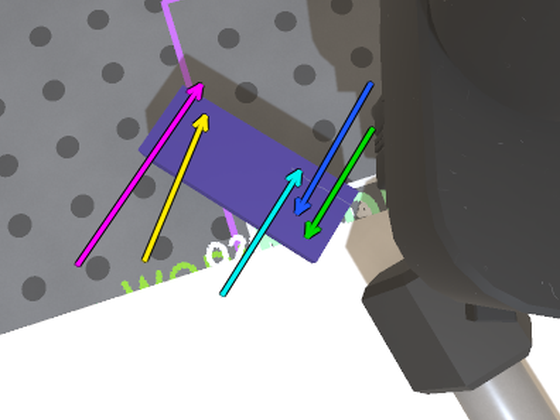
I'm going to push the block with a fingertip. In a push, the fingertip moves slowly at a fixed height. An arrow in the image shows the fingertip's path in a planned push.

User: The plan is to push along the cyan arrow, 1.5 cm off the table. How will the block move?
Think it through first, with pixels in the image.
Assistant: The push goes from [222, 294] to [299, 171].
In the image, it goes mostly up.
The center of mass is at [248, 176].
The push's line passes right of the center of mass.
Pushing up, right of the center of mass, turns it counterclockwise.
Answer: It slides, and turns counterclockwise by about 50° (seen from above).
